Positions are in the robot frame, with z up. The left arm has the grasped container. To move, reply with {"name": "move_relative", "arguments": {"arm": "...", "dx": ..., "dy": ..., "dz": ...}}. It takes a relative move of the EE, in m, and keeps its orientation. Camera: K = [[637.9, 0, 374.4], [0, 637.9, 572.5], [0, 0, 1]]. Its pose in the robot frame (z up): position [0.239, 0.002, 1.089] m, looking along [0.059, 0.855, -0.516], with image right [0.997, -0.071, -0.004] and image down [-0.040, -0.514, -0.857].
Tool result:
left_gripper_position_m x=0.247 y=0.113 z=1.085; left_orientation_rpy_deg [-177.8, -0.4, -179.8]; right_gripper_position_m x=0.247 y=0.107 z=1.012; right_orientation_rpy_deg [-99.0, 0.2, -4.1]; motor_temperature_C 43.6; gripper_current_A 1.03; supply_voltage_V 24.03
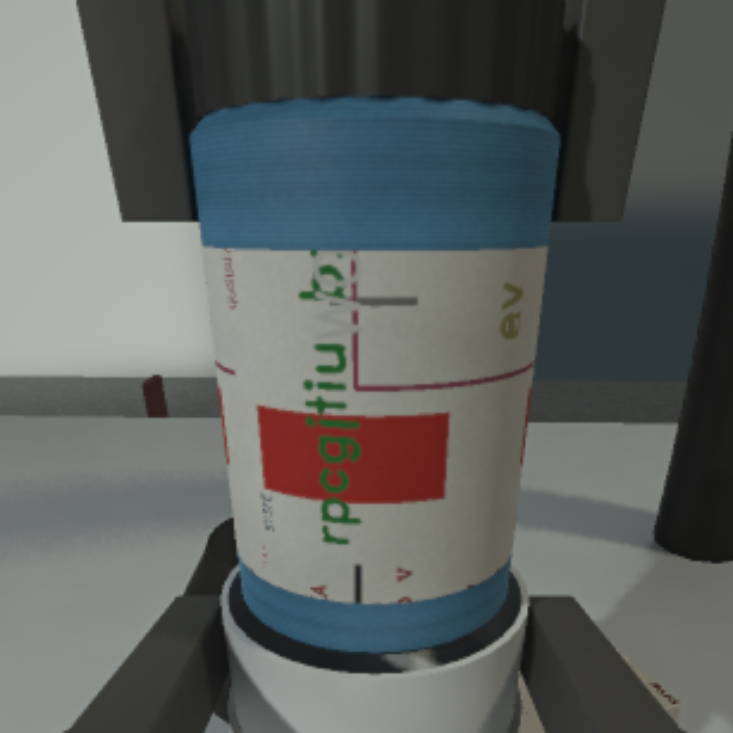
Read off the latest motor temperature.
43.6 C
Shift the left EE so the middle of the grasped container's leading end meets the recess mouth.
{"name": "move_relative", "arguments": {"arm": "left", "dx": 0.000, "dy": 0.000, "dz": 0.000}}
